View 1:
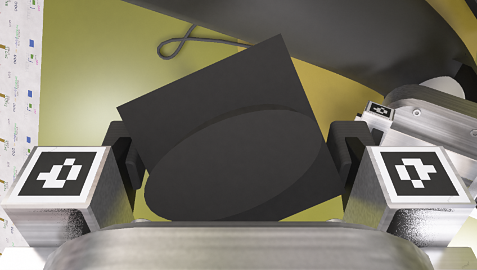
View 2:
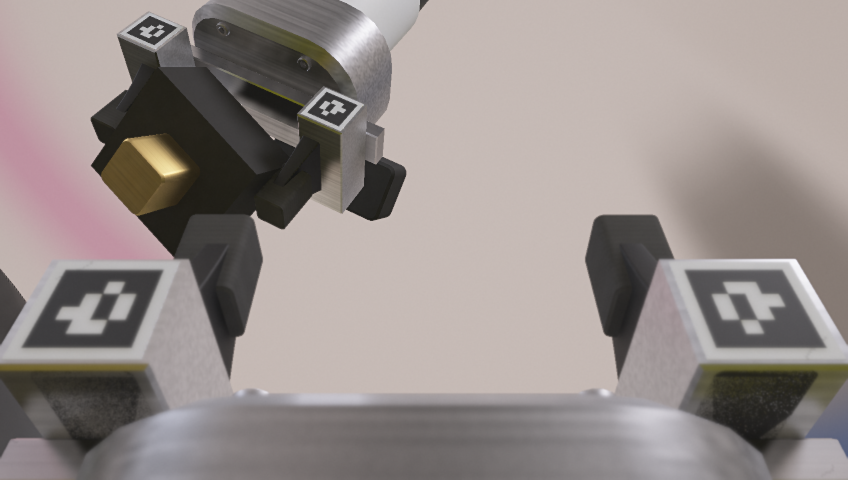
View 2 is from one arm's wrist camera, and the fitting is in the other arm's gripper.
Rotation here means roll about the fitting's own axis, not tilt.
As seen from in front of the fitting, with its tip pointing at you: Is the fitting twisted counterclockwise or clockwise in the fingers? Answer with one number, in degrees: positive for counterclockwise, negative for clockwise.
-24
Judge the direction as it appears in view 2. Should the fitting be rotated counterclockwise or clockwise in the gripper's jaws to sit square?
counterclockwise
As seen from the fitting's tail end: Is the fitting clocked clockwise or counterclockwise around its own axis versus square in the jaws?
counterclockwise
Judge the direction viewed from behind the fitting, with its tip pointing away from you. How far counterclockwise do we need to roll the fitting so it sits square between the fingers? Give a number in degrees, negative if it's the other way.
-24
